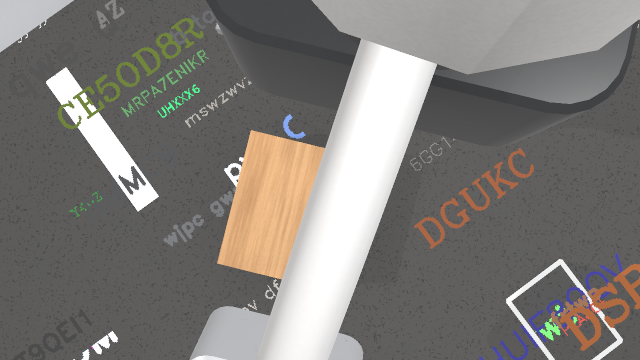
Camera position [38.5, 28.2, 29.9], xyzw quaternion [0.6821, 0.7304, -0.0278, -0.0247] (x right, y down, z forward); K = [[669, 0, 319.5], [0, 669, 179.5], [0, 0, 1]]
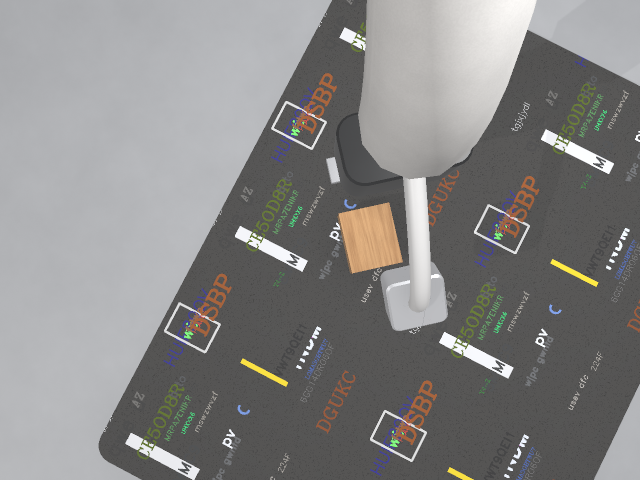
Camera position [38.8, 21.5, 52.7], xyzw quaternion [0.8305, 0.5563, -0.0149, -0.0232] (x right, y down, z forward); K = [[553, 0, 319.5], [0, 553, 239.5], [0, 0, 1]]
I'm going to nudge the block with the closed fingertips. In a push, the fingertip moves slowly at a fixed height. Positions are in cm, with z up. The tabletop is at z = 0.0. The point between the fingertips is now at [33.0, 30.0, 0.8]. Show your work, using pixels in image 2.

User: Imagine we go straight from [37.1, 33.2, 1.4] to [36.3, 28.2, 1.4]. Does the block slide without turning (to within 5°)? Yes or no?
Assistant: Center of mass: [369, 238]
Path: [428, 206] to [374, 218]
Looking along the push, its line passes 1.8 cm right of the center of mass.
Pushing on the right turns it counterclockwise.
Answer: No
